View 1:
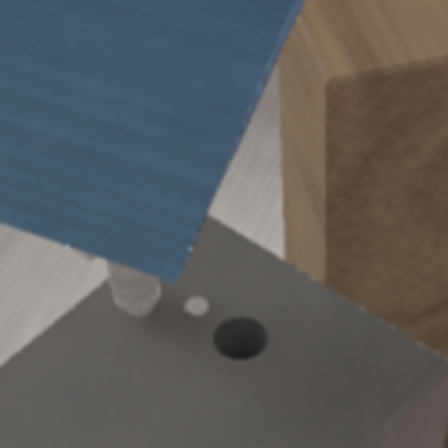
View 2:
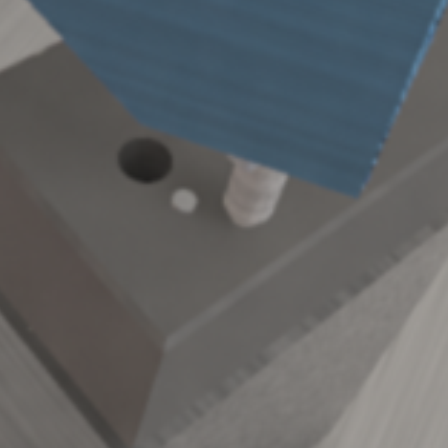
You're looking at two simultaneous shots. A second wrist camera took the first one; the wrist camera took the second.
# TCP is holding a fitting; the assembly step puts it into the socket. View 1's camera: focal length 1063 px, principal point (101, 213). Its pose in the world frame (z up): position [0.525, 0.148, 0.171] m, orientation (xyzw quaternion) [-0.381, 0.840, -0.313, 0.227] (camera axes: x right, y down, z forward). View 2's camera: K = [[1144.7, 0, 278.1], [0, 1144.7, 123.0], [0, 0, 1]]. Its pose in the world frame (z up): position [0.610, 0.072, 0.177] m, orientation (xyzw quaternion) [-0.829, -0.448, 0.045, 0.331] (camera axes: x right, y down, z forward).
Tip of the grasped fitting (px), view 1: (139, 306)
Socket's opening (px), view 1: (240, 338)
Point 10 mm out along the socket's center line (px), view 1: (234, 261)
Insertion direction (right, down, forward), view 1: [0.14, 0.70, 0.70]
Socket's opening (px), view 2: (145, 160)
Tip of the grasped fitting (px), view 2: (244, 215)
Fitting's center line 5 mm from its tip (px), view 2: (256, 181)
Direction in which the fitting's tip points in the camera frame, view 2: [-0.23, 0.61, 0.76]
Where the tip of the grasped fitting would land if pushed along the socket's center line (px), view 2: (243, 216)
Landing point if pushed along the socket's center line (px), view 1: (139, 308)
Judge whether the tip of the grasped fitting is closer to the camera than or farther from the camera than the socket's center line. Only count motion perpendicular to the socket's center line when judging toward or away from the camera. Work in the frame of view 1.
Farther
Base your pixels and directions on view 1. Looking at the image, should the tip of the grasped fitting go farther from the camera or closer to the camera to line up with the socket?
Closer
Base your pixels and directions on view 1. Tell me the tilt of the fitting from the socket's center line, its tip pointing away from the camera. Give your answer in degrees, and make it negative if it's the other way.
1.5
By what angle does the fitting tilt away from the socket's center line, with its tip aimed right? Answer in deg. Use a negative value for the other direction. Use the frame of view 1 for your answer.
0.6
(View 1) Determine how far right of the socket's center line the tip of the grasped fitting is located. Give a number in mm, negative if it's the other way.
-8.5
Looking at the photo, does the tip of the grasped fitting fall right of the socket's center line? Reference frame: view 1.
No
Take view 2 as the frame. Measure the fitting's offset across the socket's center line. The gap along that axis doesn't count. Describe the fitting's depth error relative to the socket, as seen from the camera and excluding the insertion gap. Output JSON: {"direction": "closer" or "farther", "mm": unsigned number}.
{"direction": "closer", "mm": 2.7}
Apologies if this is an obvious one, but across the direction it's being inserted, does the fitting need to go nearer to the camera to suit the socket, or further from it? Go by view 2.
further
